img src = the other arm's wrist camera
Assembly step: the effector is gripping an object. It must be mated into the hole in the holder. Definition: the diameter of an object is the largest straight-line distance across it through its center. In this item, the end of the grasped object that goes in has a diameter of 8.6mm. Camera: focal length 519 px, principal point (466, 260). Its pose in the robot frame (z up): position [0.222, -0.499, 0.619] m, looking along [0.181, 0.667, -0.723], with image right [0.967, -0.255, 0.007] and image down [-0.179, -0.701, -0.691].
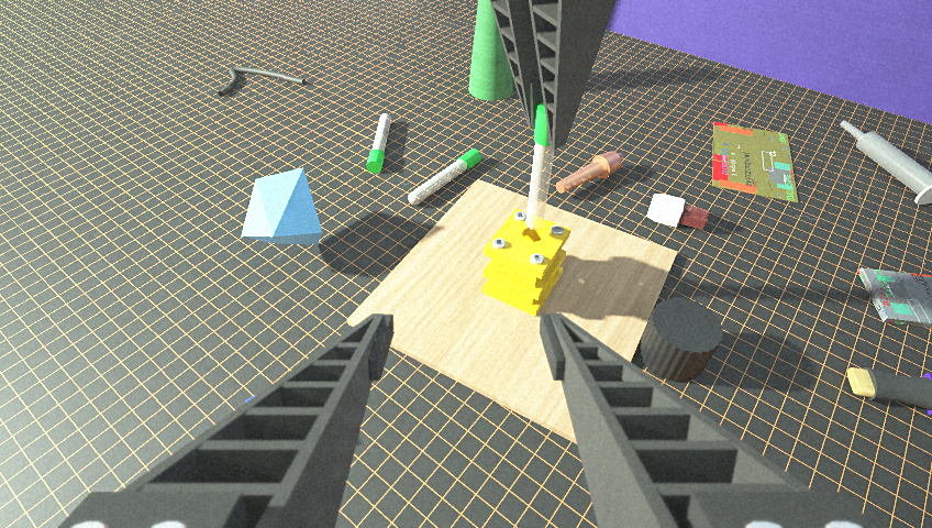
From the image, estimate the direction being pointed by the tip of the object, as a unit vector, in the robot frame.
[0.00, 0.00, -1.00]
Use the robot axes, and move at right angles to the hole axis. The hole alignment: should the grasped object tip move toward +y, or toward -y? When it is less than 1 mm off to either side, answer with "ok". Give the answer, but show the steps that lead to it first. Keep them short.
Move to the right ≈ 0.0 mm, along [0.91, -0.42, 0.00]
Move further from the camera ≈ 0.0 mm, along [0.42, 0.91, 0.00]
y: 0.0 × -0.42 + 0.0 × 0.91 = 0.0 mm
Answer: ok
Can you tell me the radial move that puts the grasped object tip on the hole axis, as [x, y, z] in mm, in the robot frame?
[0.0, 0.0, 0.0]
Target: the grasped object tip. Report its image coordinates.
(533, 227)
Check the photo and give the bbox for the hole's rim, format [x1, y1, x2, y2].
[522, 227, 543, 241]
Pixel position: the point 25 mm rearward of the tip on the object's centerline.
(539, 188)
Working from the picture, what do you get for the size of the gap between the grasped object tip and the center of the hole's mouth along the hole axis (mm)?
4.6
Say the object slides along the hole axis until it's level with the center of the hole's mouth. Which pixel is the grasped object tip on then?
(532, 234)
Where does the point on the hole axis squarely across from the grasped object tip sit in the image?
(533, 227)
